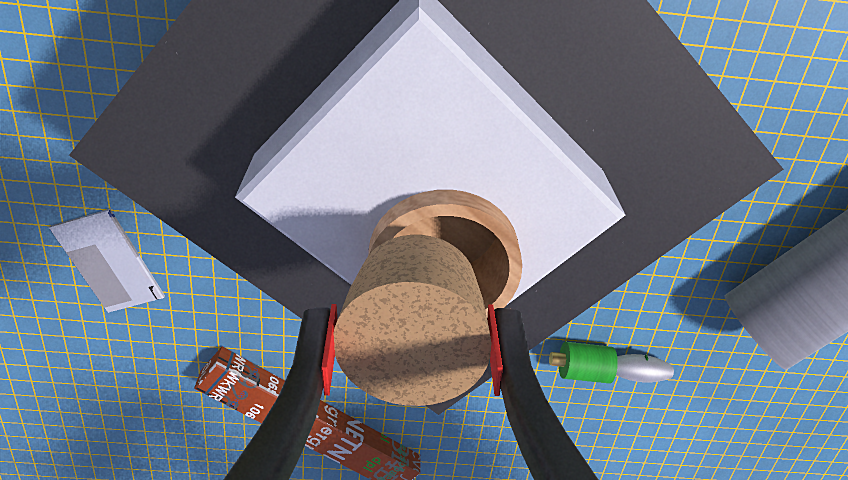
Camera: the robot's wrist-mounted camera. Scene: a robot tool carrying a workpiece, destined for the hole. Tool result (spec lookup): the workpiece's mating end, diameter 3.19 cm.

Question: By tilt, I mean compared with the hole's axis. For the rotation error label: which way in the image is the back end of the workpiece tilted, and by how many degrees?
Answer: Left, 3°
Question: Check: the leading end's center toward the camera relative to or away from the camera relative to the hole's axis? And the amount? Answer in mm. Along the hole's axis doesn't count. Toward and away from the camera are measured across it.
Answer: Away, 0.1 mm
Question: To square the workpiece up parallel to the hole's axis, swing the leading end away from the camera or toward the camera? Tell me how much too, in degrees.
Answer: Toward, 2°
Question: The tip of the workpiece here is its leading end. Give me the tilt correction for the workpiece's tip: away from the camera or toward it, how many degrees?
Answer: Toward the camera, 2°
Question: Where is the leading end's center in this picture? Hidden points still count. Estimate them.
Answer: (417, 284)
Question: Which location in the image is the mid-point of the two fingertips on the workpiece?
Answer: (412, 317)
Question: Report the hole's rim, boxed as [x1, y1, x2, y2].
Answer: [380, 216, 509, 321]
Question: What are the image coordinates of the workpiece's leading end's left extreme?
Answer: (359, 284)
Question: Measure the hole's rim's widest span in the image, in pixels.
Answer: 129 px
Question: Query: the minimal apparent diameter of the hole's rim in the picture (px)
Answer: 105 px
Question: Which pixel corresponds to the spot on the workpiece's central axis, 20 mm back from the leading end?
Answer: (412, 337)
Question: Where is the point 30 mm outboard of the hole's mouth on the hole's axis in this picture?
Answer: (449, 353)
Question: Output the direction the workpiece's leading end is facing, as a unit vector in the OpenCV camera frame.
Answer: [0.04, -0.51, 0.86]
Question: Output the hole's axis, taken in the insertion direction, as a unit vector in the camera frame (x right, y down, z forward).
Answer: [-0.01, -0.54, 0.84]
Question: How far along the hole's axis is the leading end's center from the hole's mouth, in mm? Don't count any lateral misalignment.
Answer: 4.8 mm
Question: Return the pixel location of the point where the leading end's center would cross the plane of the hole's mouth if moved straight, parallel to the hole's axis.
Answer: (417, 272)
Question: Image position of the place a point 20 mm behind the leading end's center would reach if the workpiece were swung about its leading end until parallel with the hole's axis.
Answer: (417, 339)
